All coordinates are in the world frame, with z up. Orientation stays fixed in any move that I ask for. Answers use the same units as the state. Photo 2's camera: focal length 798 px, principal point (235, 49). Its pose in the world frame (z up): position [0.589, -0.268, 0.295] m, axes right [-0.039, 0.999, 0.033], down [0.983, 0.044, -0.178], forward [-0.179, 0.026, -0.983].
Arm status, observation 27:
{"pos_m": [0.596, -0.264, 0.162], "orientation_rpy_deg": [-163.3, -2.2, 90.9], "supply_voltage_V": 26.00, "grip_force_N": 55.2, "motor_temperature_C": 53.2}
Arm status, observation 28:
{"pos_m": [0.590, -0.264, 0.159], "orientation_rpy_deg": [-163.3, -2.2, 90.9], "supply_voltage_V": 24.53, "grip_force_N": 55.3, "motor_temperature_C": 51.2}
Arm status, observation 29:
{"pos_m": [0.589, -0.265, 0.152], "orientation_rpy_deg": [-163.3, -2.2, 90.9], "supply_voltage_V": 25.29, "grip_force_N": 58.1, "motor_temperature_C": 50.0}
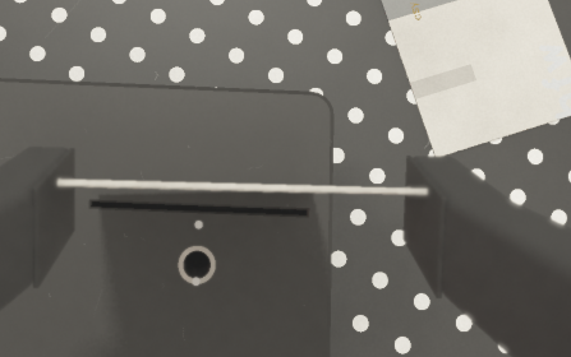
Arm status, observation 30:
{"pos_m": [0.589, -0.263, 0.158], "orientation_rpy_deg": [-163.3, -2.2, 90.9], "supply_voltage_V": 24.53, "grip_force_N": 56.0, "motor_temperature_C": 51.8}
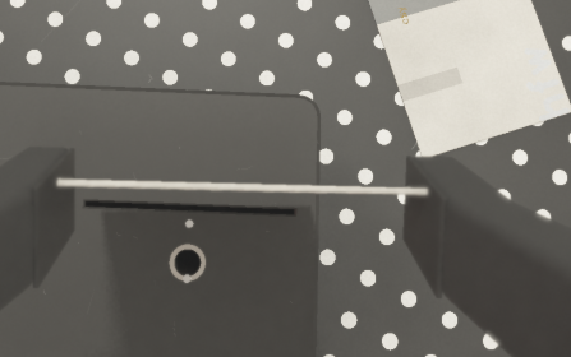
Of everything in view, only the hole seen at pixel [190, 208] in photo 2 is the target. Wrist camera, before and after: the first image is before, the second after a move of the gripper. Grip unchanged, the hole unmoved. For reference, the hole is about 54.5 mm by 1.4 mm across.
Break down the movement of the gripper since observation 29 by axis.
[0.000, 0.002, 0.006]
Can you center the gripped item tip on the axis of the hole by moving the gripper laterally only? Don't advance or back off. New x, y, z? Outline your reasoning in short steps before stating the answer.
Now at [0.589, -0.263, 0.158]
Move by [0.005, -0.004, 0.000]
x: 0.589 + 0.005 = 0.594
y: -0.263 - 0.004 = -0.267
z: 0.158 + 0.000 = 0.158
Answer: [0.594, -0.267, 0.158]
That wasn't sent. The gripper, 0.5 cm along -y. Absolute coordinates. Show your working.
Now at [0.589, -0.263, 0.158]
Move by [0.000, -0.005, 0.000]
x: 0.589 + 0.000 = 0.589
y: -0.263 - 0.005 = -0.268
z: 0.158 + 0.000 = 0.158
Answer: [0.589, -0.268, 0.158]
